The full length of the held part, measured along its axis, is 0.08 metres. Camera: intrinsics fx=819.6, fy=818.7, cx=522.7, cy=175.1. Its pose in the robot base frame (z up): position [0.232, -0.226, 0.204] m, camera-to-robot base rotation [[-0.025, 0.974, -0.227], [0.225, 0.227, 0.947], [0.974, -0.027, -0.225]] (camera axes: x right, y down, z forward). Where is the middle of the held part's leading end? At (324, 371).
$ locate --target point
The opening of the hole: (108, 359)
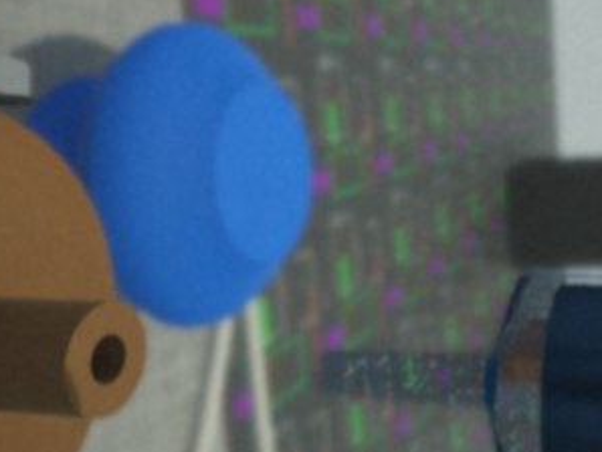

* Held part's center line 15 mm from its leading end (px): (482, 381)
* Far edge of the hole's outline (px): (125, 360)
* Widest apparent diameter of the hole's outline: 52 px
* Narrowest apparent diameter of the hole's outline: 34 px
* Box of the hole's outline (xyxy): [90, 333, 125, 384]
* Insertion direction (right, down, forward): [-0.98, 0.00, 0.22]
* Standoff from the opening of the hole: 25.8 mm
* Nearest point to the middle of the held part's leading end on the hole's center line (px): (341, 372)
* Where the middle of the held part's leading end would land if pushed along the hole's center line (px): (81, 357)
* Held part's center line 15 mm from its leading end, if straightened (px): (482, 380)

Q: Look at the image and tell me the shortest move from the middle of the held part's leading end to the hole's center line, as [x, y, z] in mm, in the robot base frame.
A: [0.1, 3.8, 0.0]

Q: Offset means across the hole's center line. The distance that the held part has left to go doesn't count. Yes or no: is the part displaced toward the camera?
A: Yes

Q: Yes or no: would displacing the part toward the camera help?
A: No

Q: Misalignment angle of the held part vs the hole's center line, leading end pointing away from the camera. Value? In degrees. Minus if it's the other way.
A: 0

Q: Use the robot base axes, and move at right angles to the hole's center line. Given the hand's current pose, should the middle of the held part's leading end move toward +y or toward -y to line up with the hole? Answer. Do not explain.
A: +y

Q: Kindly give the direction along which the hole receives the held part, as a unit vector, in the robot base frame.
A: [-0.03, -0.01, -1.00]
